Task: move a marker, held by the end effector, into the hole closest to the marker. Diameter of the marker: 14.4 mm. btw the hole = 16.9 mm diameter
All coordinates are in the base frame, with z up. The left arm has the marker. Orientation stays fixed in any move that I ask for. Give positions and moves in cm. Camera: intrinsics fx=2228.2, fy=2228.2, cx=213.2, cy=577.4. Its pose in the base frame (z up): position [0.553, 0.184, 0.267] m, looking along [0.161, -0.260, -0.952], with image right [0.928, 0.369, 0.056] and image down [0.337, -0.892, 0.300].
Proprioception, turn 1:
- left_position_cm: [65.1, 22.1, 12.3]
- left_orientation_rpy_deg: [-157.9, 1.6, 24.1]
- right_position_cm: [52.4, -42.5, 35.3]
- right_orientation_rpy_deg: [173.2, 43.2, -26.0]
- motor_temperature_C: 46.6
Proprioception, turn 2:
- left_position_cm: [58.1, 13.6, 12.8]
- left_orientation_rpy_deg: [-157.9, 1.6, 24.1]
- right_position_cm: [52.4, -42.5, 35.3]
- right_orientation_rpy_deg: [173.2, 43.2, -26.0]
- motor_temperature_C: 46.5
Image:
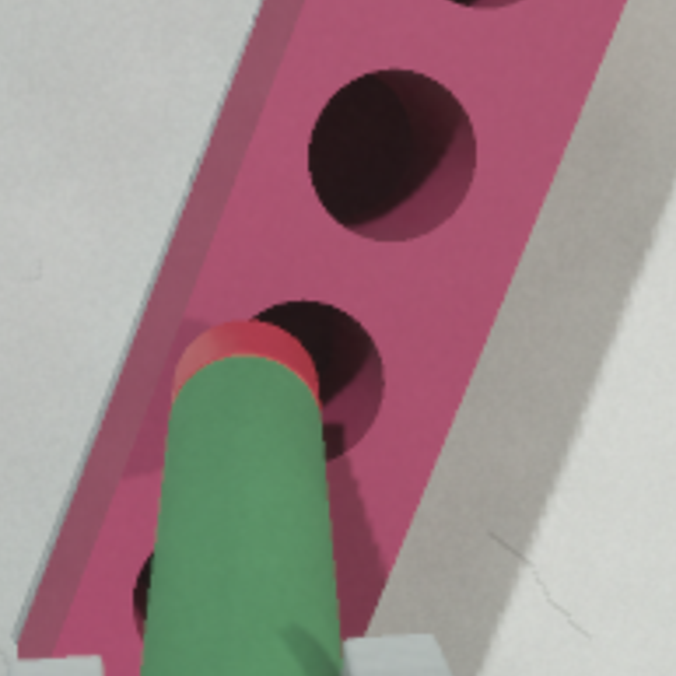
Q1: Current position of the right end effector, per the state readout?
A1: [52.4, -42.5, 35.3]
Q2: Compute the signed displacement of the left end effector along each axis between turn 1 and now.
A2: [-7.0, -8.5, 0.5]
